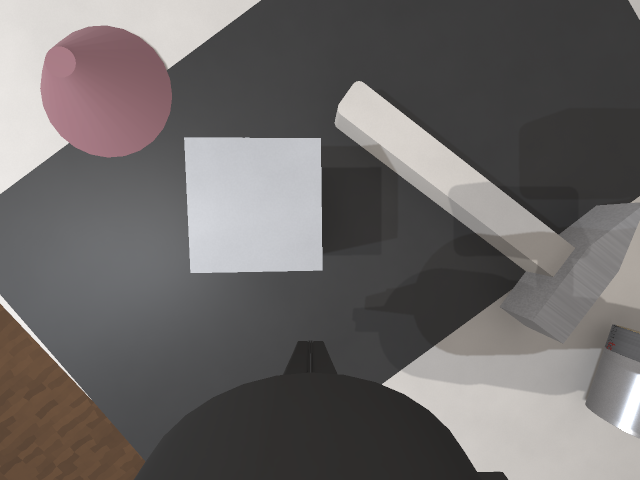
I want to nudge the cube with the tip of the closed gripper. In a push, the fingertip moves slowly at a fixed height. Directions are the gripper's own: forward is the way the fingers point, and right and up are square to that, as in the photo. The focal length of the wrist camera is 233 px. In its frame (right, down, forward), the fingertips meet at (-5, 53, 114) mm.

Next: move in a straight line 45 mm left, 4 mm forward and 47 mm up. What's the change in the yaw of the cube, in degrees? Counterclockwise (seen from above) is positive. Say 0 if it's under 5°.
-21

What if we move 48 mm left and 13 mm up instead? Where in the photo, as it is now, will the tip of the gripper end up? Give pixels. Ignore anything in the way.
(208, 323)

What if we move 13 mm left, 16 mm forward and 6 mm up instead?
(287, 321)

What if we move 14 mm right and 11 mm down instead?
(339, 369)

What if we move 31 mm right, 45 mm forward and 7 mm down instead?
(356, 317)
